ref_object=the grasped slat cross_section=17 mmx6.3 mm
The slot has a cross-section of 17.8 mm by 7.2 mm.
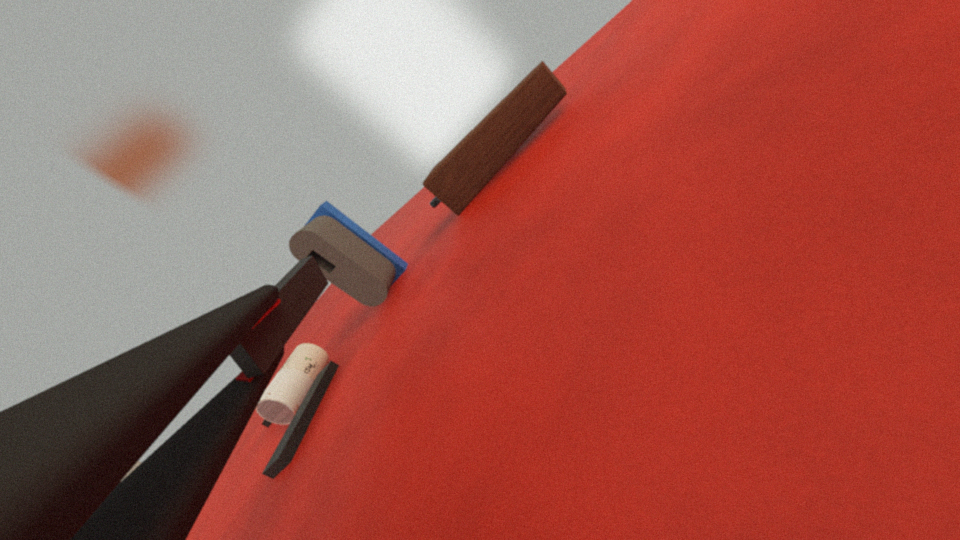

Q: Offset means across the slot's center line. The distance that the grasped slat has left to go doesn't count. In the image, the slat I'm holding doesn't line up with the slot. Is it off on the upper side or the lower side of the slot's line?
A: upper
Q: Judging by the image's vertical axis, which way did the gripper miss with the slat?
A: Up
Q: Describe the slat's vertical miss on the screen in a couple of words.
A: Too far up
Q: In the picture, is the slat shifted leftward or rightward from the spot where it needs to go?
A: It's shifted rightward.
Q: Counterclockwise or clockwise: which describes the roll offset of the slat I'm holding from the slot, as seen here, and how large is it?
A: Clockwise, 30°.
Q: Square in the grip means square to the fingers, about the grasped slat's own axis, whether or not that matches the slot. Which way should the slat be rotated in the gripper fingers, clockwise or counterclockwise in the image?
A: Clockwise
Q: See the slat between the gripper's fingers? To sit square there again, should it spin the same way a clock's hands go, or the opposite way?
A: It should spin the same way as a clock's hands, by 26°.
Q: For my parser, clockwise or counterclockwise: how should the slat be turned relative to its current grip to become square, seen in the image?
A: clockwise
